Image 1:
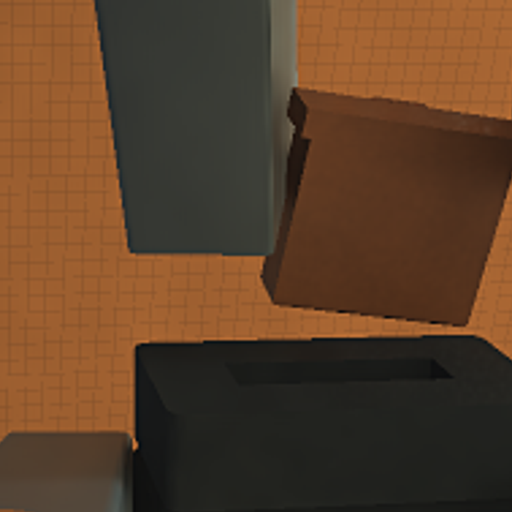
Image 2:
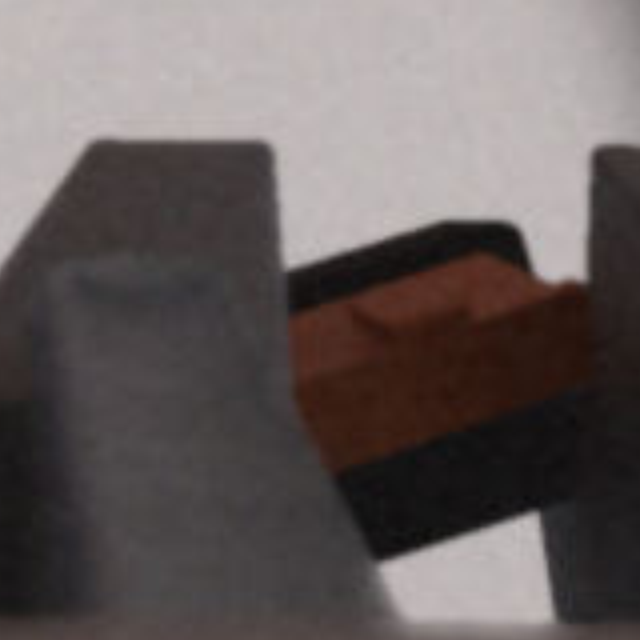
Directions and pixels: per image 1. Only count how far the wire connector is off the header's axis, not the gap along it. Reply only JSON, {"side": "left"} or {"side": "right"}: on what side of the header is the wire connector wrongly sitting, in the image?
{"side": "right"}
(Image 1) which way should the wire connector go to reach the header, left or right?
left
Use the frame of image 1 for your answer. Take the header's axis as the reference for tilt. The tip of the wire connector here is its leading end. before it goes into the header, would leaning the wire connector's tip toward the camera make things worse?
no
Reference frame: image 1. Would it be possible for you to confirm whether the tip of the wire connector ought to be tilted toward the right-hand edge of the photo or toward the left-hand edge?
It ought to be tilted toward the right-hand edge.
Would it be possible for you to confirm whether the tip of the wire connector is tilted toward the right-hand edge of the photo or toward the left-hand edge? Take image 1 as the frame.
It is tilted toward the left-hand edge.
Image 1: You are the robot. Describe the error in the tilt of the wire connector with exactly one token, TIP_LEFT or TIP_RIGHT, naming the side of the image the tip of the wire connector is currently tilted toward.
TIP_LEFT
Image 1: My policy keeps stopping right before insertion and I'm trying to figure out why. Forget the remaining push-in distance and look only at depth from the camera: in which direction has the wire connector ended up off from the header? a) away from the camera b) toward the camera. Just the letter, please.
a
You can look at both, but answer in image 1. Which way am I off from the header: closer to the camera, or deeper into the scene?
Deeper into the scene.
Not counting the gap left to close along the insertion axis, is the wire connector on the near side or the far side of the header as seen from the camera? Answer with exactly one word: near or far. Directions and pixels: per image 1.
far
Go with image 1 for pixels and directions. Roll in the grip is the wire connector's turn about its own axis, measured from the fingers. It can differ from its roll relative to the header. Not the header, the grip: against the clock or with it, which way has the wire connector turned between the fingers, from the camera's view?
against
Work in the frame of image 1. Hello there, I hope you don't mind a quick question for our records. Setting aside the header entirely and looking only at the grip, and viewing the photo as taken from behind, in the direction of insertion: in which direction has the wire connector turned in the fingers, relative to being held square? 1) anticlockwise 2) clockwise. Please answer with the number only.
1
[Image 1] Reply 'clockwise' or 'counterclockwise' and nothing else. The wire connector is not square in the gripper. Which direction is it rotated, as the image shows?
counterclockwise
